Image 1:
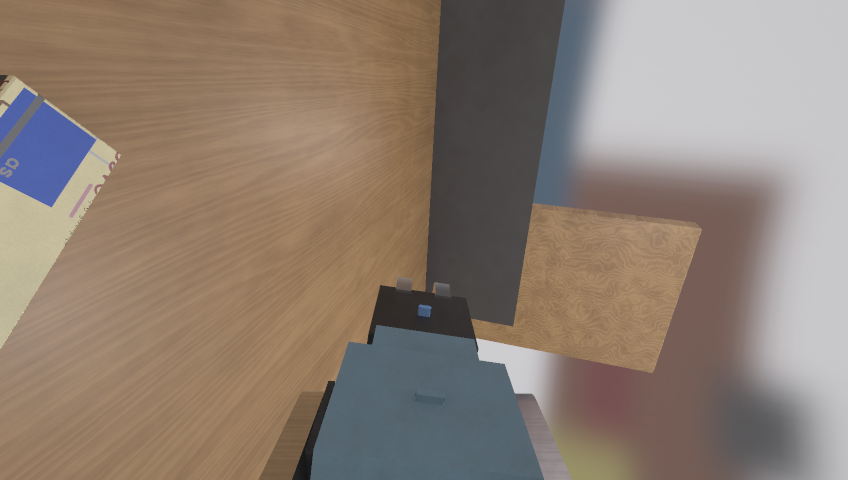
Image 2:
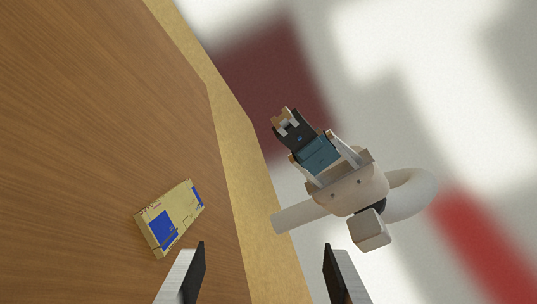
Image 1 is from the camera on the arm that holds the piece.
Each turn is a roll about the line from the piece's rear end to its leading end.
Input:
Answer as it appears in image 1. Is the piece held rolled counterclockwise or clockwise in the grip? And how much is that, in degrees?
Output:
8.6 deg clockwise

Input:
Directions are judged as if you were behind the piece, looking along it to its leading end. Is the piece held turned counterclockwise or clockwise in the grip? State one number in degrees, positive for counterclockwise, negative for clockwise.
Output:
-8.6
